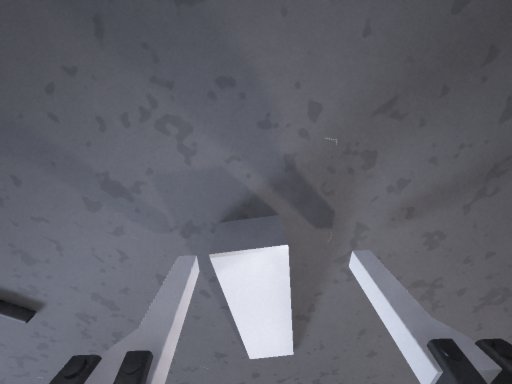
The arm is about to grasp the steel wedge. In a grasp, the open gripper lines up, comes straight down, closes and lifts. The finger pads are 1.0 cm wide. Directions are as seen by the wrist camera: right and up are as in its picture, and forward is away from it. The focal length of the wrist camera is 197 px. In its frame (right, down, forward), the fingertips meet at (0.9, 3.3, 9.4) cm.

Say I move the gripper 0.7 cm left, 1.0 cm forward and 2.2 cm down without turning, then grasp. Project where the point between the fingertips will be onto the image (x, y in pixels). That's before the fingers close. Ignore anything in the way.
(259, 296)

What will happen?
It's held firmly, and lifts cleanly.
